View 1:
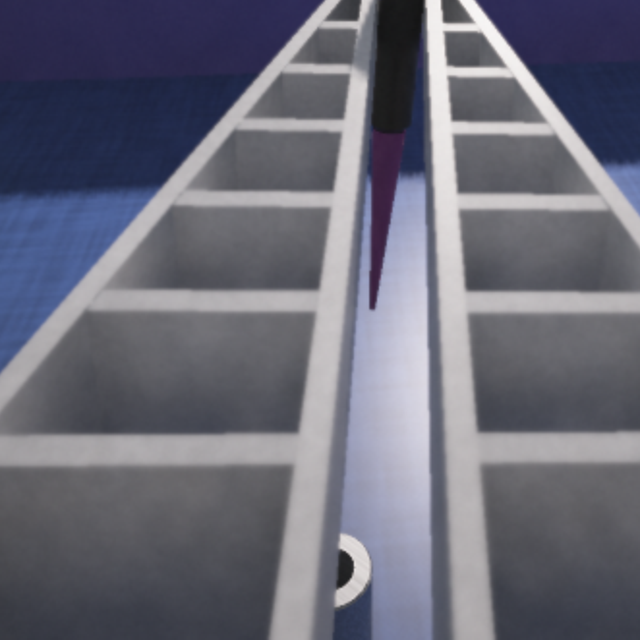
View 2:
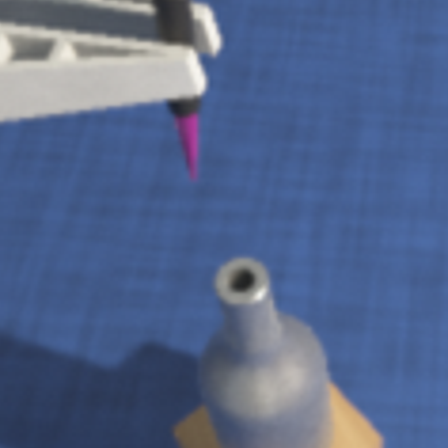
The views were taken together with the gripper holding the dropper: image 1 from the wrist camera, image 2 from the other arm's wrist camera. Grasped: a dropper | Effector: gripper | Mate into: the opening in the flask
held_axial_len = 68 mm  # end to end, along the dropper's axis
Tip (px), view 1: (372, 308)
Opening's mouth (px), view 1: (332, 569)
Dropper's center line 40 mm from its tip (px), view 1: (396, 59)
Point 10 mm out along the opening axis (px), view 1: (332, 524)
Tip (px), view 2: (193, 179)
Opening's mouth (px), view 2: (241, 280)
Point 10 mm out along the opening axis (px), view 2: (236, 261)
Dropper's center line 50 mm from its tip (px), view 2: (177, 43)
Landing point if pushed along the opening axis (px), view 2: (225, 300)
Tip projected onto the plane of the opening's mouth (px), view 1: (369, 581)
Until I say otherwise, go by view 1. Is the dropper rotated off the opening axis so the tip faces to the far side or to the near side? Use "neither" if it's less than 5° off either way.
Near side
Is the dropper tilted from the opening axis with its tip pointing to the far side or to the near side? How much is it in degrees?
Near side, 6°
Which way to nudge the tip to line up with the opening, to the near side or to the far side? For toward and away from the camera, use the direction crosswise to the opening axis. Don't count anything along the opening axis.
Far side
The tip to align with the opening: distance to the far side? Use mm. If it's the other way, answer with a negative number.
2.7
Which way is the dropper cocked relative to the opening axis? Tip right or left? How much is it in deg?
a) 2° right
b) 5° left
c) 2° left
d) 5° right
b
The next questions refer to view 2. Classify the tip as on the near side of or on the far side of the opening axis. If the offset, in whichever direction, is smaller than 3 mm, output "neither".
Near side
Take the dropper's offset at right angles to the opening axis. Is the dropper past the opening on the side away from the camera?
No
